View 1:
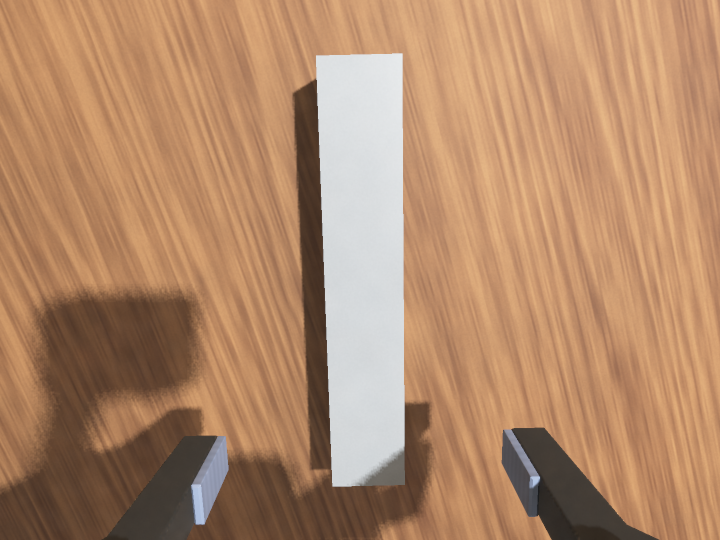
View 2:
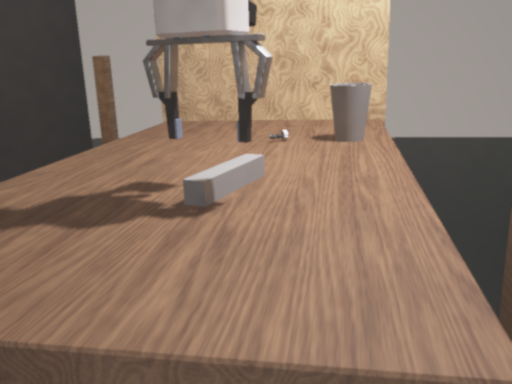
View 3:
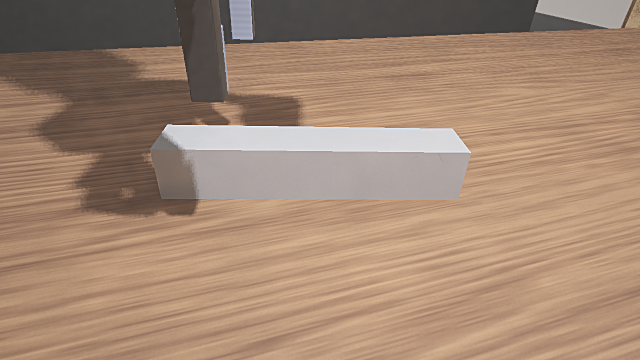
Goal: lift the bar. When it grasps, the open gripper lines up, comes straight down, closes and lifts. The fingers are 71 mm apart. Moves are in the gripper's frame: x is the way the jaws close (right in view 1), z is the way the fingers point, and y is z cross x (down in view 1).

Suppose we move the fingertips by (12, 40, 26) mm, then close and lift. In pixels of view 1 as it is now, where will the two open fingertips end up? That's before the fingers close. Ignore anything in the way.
(294, 516) and (510, 511)

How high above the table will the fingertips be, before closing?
34 mm

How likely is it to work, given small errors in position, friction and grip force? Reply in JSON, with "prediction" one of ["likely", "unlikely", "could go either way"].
{"prediction": "unlikely"}

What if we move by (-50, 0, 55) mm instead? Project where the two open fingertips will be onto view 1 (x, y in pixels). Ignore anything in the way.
(133, 372) and (324, 367)

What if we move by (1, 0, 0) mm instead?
(233, 452) and (507, 445)

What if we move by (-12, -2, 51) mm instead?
(231, 367) and (426, 363)

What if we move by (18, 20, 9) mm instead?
(304, 497) and (553, 491)
